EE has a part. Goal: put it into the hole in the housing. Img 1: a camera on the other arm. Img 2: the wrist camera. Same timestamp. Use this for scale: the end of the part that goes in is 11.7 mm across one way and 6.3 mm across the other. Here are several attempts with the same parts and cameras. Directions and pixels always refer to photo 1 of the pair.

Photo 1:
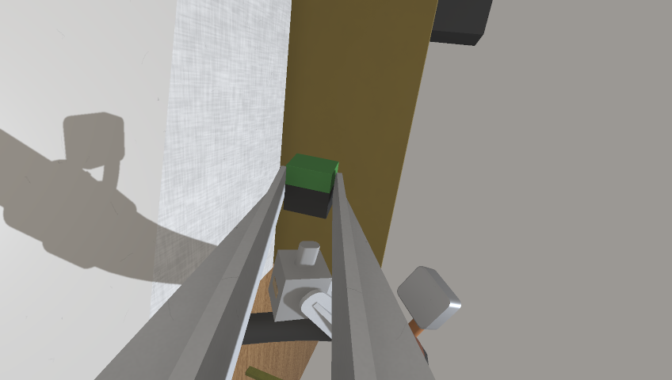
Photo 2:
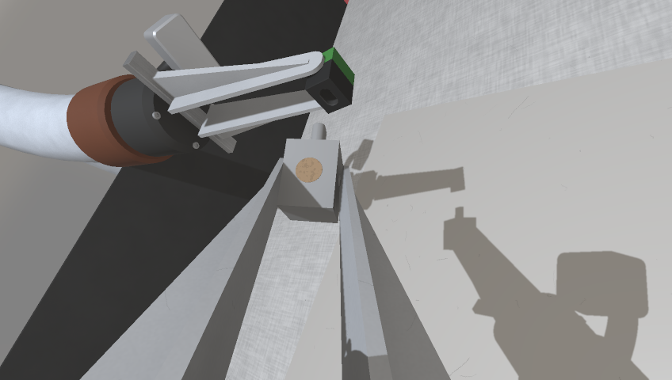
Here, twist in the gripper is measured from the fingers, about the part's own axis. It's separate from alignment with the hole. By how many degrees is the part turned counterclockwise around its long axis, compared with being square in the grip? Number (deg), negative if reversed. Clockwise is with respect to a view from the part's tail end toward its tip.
11
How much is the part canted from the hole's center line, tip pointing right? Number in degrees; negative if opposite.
8
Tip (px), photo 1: (310, 244)
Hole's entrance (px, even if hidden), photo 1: (309, 206)

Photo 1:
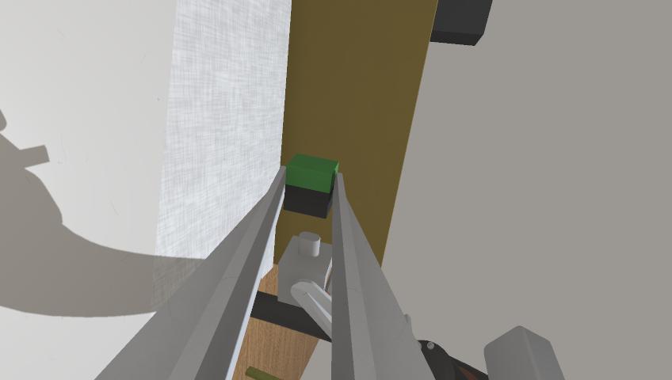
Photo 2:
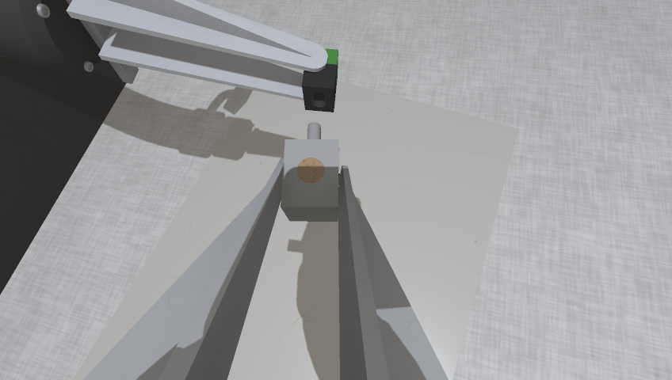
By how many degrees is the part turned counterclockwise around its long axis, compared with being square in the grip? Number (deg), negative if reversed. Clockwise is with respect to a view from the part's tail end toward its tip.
6
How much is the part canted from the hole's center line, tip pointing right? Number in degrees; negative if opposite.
-1
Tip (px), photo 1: (309, 236)
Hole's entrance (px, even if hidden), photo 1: (309, 206)
